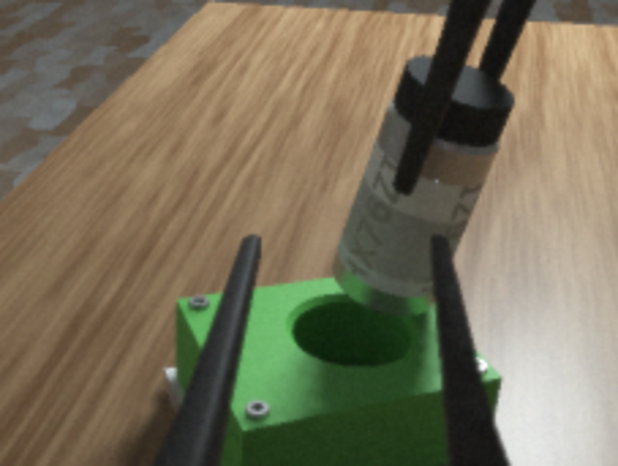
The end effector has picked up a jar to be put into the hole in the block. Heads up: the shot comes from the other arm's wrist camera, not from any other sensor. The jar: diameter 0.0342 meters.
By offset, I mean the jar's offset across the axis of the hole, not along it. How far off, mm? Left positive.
-7.5 mm
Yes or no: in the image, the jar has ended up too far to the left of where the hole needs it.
No
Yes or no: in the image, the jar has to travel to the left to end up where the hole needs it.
Yes
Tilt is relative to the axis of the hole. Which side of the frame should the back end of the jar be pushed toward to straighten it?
Left
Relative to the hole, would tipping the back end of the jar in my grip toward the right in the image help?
No
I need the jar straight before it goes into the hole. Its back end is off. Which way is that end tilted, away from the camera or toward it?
Toward the camera.
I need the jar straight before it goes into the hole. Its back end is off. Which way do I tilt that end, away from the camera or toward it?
Away from the camera.
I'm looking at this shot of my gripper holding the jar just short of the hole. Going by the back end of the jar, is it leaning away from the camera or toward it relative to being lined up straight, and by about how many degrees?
Toward the camera, 3°
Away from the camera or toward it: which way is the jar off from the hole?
away
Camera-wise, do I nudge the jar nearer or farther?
nearer
